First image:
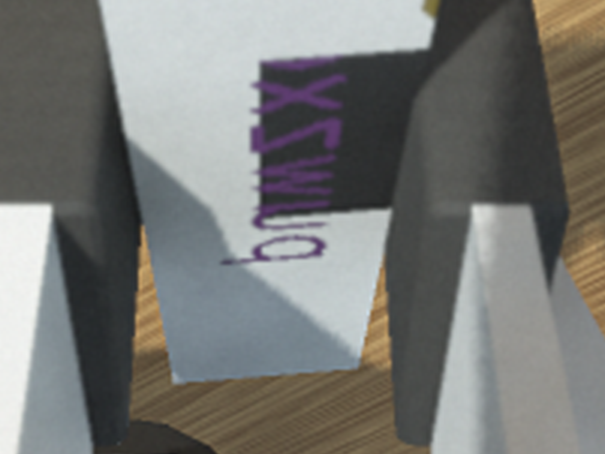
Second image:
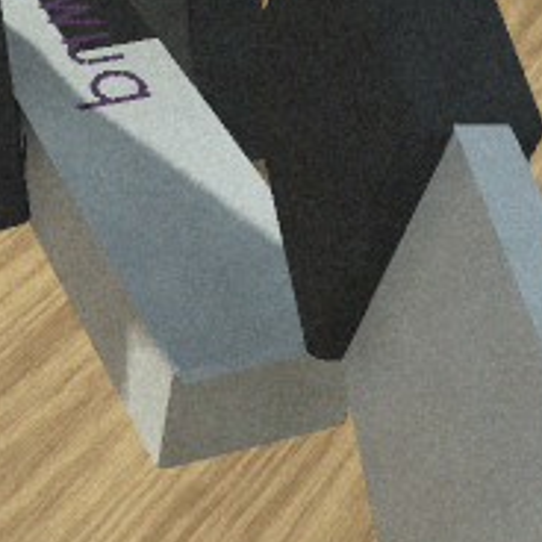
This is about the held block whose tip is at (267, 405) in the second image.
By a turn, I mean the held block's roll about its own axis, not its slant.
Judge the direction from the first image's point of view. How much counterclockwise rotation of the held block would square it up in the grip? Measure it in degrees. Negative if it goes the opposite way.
-5

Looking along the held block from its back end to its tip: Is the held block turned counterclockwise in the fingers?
Yes

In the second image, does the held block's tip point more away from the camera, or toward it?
Toward

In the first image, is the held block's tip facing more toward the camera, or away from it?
Away

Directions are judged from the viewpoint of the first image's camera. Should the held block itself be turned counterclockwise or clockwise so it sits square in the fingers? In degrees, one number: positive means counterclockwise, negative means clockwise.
-5

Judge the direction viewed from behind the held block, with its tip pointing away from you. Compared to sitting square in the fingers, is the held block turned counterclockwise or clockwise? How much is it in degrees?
Counterclockwise, 5°
